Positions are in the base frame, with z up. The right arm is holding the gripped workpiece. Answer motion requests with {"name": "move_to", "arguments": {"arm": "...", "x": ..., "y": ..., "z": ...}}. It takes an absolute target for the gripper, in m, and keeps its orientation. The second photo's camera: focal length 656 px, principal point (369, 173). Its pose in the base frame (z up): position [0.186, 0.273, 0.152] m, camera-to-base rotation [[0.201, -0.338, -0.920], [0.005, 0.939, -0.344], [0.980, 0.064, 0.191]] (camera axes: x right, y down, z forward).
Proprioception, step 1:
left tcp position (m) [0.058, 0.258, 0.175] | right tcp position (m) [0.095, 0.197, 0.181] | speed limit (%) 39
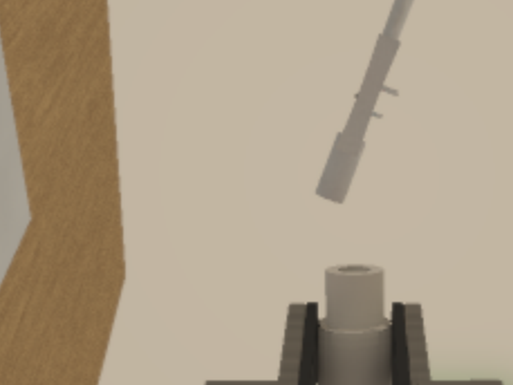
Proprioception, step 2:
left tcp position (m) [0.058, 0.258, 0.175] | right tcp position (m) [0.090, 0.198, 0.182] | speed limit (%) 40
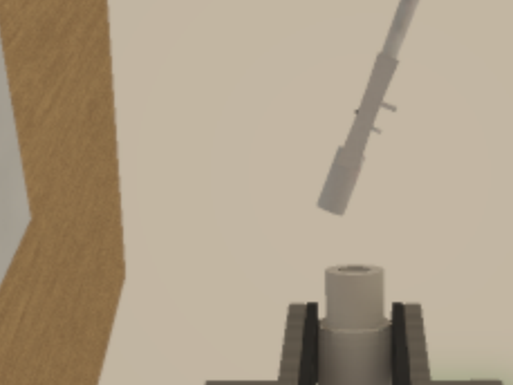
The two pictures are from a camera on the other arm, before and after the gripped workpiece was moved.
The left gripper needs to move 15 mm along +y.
{"name": "move_to", "arguments": {"arm": "left", "x": 0.058, "y": 0.273, "z": 0.175}}
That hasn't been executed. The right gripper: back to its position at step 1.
{"name": "move_to", "arguments": {"arm": "right", "x": 0.095, "y": 0.197, "z": 0.181}}
